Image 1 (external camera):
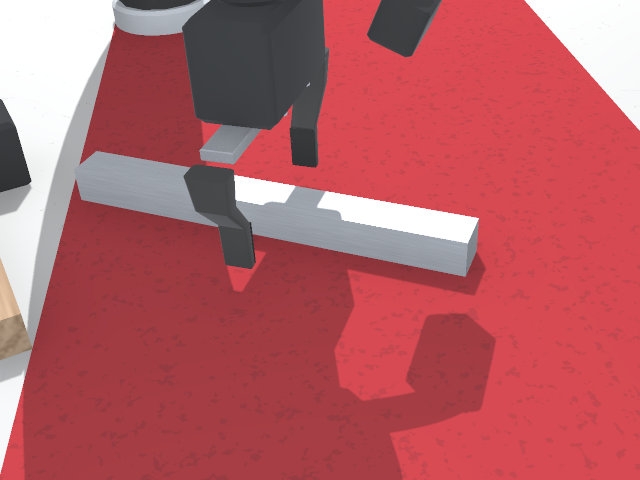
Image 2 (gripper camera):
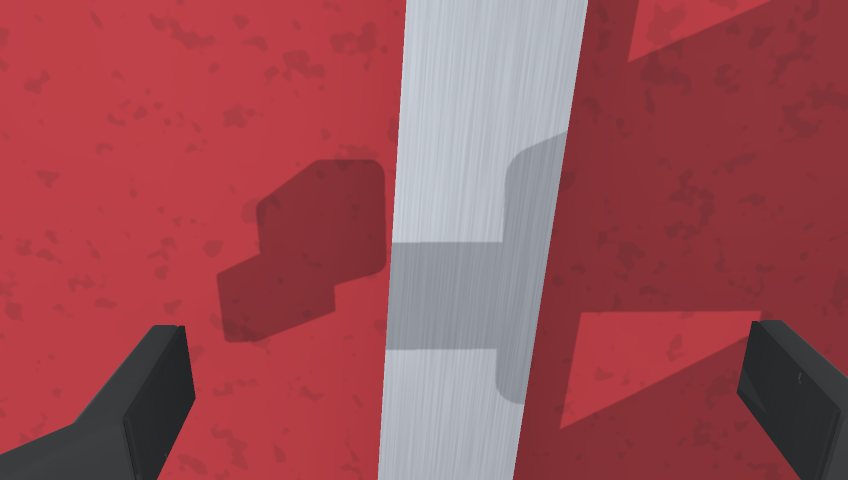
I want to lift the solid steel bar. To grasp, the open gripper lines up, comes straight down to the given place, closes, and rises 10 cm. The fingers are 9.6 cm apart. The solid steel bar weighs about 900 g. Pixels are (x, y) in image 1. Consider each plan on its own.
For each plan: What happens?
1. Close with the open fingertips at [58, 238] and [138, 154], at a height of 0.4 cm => It swings in the fingers, since they grip too far from its center of mass.
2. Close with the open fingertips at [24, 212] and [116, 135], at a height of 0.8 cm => The fingers miss it, and close on air.
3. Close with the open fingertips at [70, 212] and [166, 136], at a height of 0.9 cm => It swings in the fingers, since they grip too far from its center of mass.
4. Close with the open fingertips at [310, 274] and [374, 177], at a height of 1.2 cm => It swings in the fingers, since they grip too far from its center of mass.
